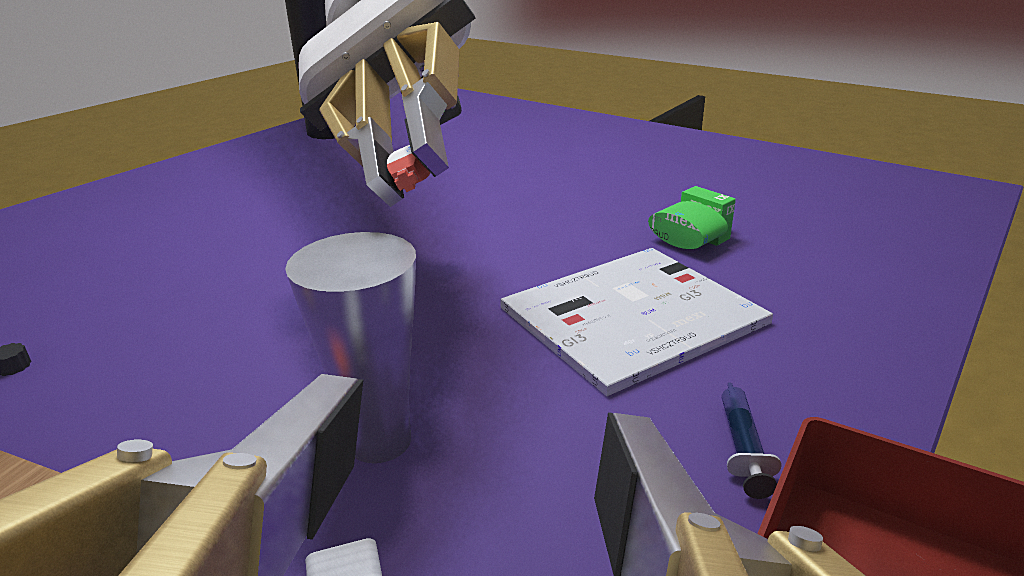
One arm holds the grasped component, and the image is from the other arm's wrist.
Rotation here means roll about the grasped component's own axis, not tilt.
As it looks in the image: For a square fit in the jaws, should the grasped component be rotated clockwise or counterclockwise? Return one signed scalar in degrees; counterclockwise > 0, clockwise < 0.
10.0
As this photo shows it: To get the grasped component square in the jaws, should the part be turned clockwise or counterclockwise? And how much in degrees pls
Counterclockwise, 10.0 degrees
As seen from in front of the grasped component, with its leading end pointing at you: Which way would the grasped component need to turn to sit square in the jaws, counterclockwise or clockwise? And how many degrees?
Counterclockwise, 10.0 degrees
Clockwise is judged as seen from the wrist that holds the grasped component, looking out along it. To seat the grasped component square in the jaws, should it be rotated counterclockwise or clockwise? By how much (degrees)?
Clockwise, 10.0 degrees
